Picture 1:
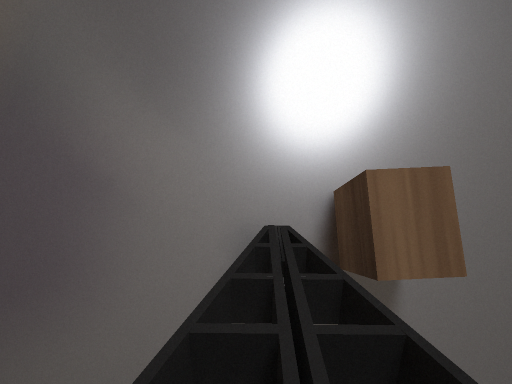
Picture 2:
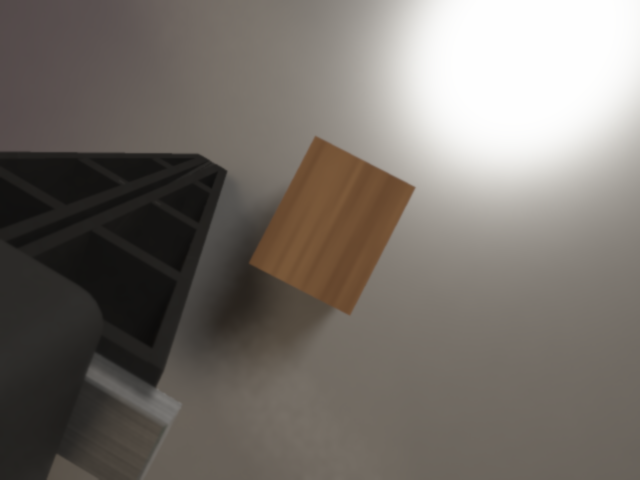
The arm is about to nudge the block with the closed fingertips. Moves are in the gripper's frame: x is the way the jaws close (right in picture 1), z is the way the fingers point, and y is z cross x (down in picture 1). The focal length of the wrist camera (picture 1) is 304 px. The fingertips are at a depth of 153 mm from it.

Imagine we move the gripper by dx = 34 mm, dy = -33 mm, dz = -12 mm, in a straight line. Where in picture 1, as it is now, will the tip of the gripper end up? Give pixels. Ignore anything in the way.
(359, 174)

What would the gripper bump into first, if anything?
The block
